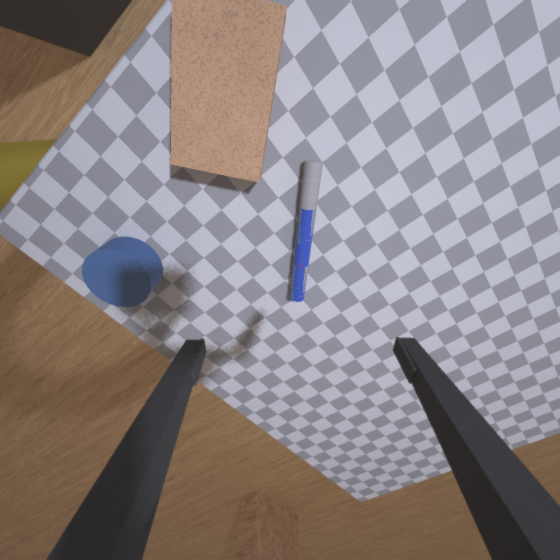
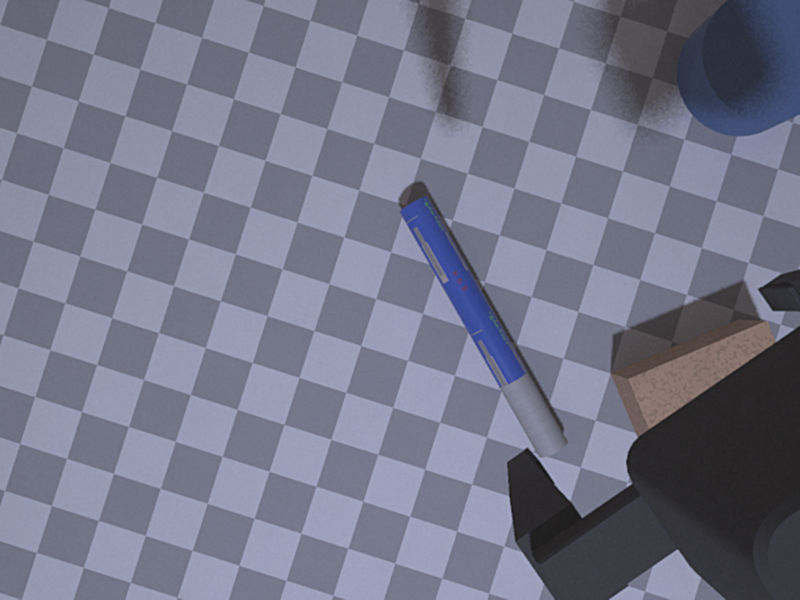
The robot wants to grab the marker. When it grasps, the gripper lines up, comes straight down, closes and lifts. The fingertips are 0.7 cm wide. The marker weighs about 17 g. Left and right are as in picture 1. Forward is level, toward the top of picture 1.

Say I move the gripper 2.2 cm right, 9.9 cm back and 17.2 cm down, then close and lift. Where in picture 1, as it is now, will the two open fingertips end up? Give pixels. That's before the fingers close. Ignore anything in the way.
[272, 304] and [340, 304]

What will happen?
The fingers miss it, and close on air.
